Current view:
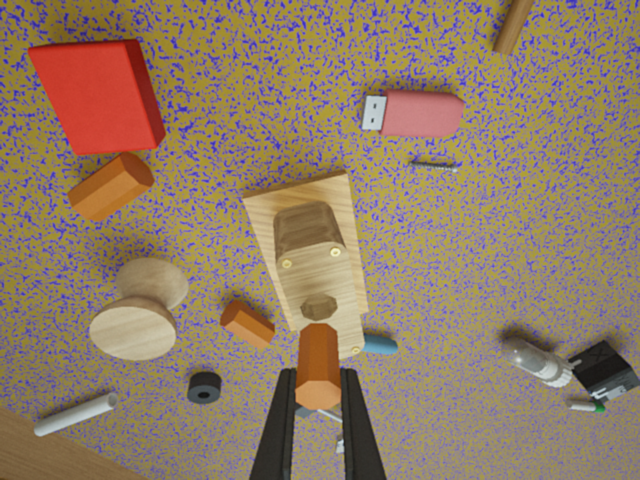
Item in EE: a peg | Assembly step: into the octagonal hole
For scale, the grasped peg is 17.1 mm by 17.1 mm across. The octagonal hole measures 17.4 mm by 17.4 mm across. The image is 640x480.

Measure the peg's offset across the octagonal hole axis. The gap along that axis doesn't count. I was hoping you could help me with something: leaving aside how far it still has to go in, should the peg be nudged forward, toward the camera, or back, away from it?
forward
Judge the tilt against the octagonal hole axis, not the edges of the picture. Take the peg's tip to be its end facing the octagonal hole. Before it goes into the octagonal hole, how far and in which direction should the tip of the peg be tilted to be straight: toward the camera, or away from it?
6° toward the camera
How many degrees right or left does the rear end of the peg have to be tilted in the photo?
8° right.
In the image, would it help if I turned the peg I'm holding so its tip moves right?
No
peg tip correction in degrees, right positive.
-8
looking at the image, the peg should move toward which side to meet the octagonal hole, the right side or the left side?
the right side
